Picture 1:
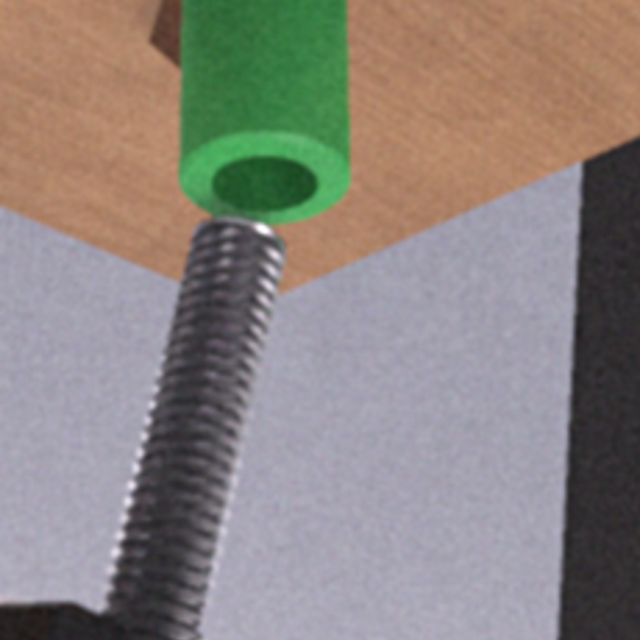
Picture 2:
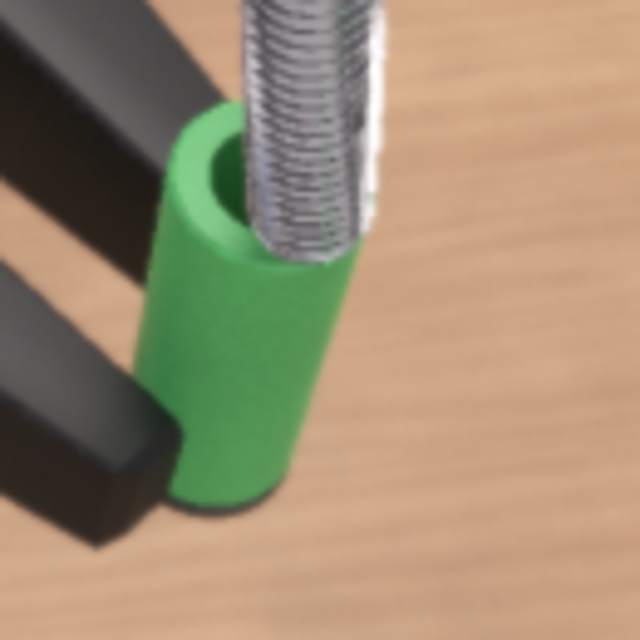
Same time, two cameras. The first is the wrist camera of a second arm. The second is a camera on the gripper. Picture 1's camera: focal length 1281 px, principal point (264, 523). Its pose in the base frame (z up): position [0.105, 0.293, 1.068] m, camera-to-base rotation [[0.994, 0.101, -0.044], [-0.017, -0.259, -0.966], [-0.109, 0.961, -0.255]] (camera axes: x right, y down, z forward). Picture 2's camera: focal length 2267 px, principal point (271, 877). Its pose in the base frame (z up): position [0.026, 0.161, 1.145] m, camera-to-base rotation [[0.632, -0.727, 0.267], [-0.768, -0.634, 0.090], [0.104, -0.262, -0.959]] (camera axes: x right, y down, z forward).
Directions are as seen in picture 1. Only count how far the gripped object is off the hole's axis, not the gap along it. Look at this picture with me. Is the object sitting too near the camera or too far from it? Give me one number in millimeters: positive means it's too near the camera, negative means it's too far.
-4 mm

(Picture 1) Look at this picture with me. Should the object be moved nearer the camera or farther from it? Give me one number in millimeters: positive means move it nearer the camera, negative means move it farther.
+4 mm

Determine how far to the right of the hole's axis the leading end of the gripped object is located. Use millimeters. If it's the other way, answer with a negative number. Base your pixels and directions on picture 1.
-2

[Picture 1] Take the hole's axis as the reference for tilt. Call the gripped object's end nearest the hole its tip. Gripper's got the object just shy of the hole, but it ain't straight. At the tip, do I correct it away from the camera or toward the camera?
Toward

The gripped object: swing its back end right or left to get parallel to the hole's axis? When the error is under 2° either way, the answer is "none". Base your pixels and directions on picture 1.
right

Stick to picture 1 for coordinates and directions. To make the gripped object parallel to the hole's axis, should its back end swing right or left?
right
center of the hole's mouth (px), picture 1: (264, 184)
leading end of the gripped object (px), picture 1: (240, 240)
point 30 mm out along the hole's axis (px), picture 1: (264, 555)
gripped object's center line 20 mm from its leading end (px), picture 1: (187, 465)
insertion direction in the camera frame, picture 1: [0.00, -0.96, 0.27]
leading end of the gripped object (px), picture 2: (309, 211)
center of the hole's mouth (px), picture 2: (272, 180)
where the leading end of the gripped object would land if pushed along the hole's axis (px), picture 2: (302, 236)
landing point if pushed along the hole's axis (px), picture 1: (240, 211)
